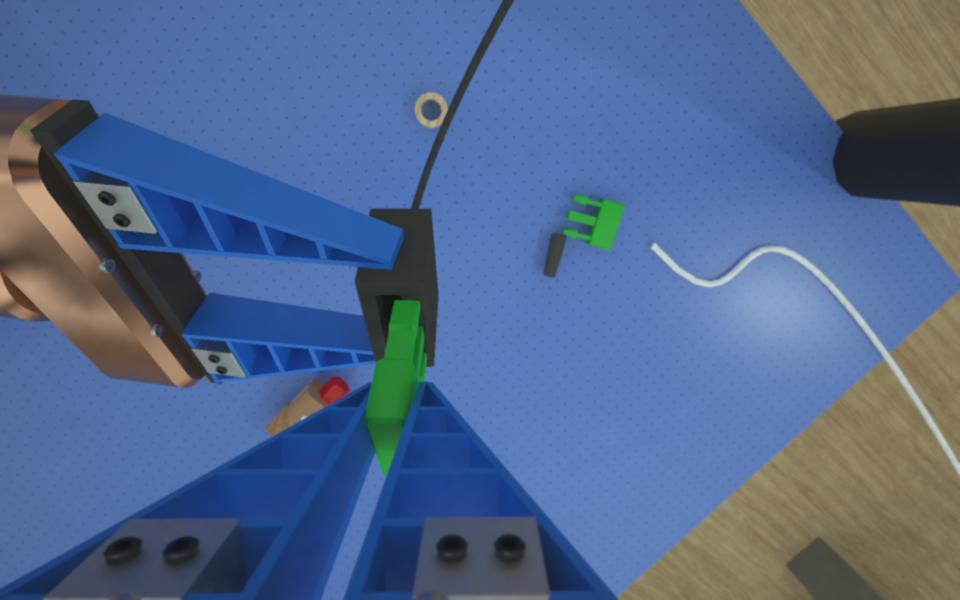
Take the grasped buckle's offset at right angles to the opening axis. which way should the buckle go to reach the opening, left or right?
left
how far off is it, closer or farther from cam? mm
closer, 4 mm
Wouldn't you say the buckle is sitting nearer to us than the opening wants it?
Yes
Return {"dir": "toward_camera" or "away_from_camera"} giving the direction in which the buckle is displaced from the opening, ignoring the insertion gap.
{"dir": "toward_camera"}
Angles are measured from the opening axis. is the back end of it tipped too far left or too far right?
left
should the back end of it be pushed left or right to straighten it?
right
